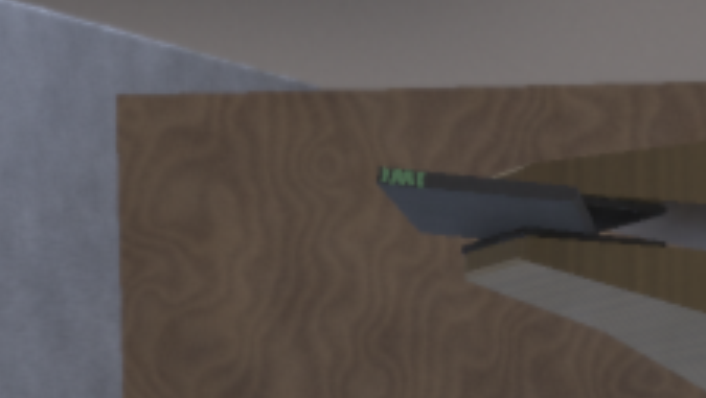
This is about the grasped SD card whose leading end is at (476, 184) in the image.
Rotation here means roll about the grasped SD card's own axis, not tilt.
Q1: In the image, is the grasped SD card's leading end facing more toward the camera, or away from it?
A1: toward
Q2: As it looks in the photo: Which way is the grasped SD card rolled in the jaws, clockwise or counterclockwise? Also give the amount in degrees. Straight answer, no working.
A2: 6° clockwise
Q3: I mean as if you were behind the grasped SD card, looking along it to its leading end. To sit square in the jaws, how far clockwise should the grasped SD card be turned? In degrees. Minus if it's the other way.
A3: 6
